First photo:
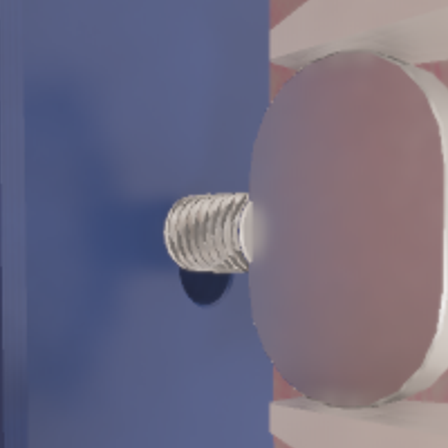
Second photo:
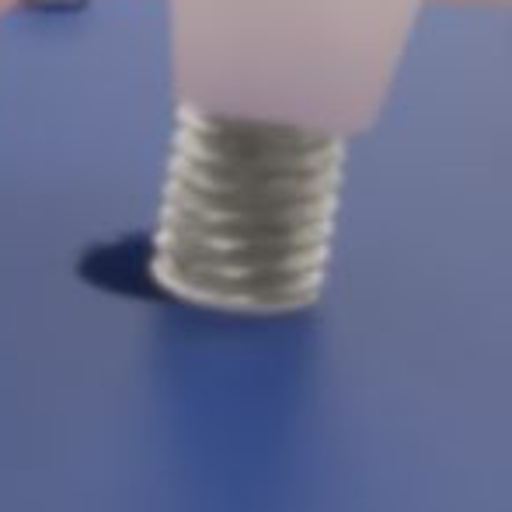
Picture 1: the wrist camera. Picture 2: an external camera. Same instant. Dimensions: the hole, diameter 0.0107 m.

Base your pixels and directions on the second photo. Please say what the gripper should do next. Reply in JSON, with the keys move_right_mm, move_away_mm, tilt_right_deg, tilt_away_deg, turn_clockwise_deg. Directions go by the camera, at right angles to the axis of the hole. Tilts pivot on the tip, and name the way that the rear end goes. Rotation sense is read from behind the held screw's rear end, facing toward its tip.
{"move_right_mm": -4.0, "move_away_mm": 4.4, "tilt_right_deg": -6, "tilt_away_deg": -1, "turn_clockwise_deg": 0}
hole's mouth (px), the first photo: (207, 265)
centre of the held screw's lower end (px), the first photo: (190, 233)
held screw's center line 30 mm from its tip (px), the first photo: (378, 230)
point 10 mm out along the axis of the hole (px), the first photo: (267, 265)
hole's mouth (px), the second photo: (168, 264)
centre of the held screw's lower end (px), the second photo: (234, 285)
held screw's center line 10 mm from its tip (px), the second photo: (262, 125)
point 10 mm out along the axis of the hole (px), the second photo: (174, 107)
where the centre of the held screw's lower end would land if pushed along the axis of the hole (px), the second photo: (234, 295)
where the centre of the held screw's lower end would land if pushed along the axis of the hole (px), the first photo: (187, 233)
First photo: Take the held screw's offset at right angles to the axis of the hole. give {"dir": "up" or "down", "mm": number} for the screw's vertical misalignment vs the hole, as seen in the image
{"dir": "up", "mm": 4.3}
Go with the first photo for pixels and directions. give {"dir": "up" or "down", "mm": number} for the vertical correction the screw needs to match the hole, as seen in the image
{"dir": "down", "mm": 4.3}
